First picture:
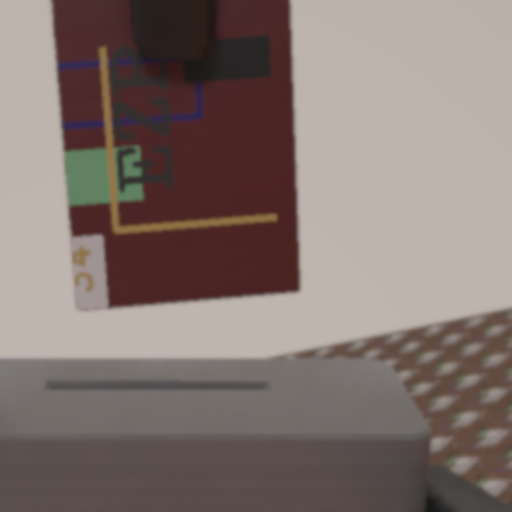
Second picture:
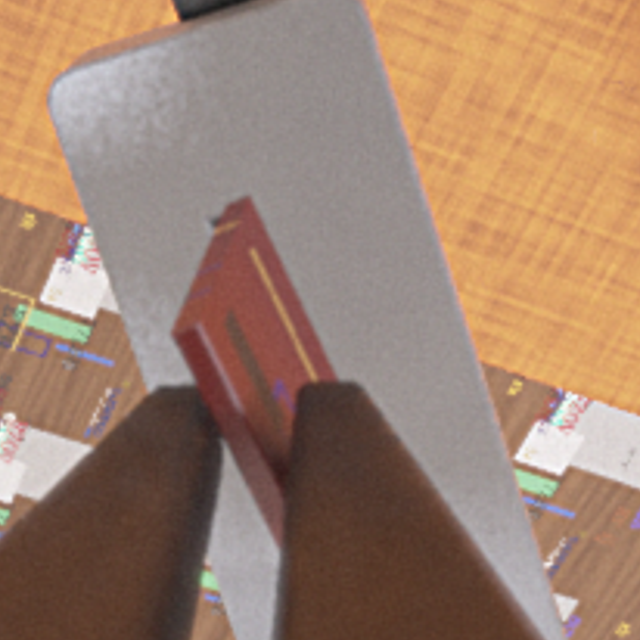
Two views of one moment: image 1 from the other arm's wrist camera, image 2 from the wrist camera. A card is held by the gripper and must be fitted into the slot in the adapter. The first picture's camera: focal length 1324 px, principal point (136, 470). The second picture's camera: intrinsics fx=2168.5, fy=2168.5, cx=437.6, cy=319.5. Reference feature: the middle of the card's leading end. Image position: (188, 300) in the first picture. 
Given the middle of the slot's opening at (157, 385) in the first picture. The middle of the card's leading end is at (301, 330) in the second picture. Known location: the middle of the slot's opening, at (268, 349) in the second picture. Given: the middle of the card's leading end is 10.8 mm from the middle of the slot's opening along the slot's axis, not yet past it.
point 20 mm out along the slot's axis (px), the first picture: (158, 207)
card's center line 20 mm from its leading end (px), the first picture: (177, 107)
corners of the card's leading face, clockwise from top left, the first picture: (76, 308), (296, 289), (300, 292), (77, 311)
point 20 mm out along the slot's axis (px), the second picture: (258, 411)
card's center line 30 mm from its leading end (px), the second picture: (264, 472)
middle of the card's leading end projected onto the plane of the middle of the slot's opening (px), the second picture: (304, 300)
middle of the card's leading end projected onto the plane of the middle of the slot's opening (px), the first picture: (186, 397)
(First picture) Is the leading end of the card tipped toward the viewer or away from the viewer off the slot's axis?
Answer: toward
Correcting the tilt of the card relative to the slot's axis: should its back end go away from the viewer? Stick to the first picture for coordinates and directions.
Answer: no
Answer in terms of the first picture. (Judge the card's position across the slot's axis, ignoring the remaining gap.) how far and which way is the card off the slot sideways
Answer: 3 mm right
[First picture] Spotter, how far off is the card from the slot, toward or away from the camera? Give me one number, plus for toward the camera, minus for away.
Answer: +4 mm
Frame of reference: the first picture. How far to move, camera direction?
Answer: 4 mm away from the camera.
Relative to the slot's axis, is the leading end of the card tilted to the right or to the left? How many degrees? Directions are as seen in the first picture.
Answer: right, 4 deg
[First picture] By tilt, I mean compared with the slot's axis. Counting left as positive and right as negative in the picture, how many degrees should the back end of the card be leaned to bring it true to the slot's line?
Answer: -4°
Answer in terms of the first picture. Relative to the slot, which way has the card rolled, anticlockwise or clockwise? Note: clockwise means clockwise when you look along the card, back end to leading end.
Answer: anticlockwise
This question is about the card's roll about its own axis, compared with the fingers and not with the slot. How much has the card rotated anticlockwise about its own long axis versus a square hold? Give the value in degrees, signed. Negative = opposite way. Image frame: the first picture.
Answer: 23
